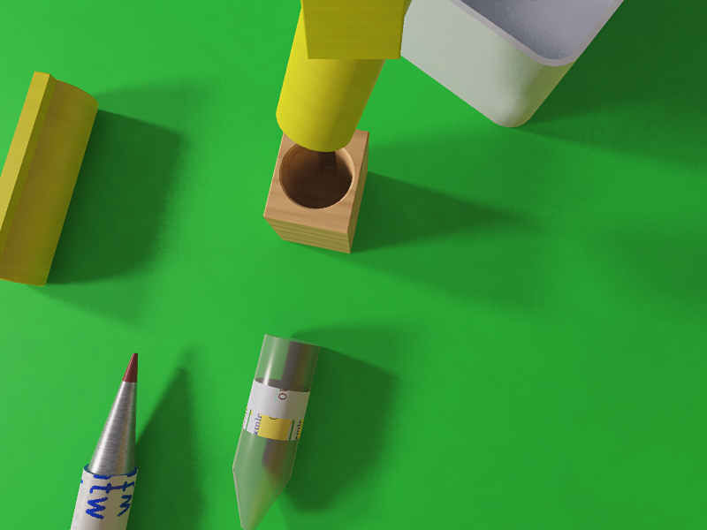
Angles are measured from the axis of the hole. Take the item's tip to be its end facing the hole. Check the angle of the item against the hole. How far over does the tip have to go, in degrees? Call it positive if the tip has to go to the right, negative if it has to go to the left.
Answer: +24°
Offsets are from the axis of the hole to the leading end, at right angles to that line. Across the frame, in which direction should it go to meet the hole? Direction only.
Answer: left
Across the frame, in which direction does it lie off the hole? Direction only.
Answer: right
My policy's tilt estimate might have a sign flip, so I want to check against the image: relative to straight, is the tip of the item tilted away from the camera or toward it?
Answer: The tip is tilted toward the camera.
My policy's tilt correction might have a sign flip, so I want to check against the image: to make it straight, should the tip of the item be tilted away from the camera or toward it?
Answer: The tip should be tilted away from the camera.
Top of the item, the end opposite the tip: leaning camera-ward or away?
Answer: Away
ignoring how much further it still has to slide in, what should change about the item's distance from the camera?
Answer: make it closer
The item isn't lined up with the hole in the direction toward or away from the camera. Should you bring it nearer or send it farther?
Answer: Nearer
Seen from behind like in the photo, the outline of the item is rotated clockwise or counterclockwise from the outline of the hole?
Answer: counterclockwise
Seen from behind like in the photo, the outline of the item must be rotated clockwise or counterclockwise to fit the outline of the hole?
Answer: clockwise
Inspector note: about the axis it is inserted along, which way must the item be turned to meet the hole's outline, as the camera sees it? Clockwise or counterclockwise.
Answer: clockwise
